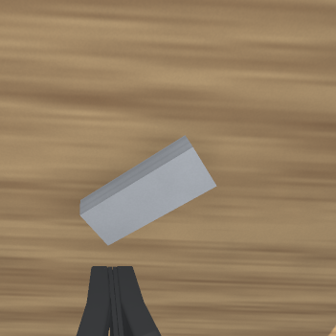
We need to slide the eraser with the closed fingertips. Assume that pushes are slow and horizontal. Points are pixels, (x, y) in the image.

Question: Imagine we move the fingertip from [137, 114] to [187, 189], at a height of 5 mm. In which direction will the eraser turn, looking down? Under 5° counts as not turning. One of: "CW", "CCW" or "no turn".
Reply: CW
